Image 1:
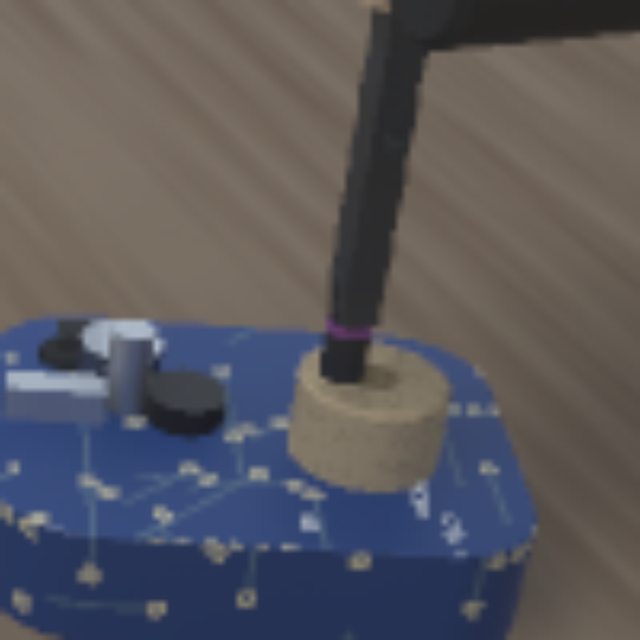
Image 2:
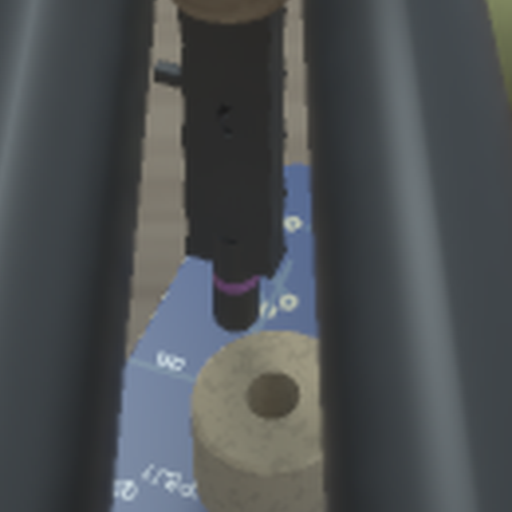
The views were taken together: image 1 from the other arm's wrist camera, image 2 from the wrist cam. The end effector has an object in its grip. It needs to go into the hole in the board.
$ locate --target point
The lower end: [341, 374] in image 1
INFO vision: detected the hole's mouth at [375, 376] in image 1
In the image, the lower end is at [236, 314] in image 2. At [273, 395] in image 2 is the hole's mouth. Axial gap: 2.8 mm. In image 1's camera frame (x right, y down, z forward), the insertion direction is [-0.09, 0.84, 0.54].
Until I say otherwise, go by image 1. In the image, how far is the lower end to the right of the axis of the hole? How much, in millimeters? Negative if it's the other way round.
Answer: -3.0
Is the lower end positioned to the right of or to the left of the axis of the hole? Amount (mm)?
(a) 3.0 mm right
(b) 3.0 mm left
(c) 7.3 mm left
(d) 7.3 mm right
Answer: b
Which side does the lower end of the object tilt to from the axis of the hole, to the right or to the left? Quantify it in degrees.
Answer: 0°
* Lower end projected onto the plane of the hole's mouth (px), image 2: [237, 338]
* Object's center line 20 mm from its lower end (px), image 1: [377, 164]
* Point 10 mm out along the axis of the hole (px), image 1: [394, 278]
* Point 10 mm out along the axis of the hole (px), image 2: [271, 304]
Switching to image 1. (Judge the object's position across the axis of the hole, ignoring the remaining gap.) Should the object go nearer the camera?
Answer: No
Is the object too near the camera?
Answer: Yes
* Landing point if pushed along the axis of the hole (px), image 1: [336, 402]
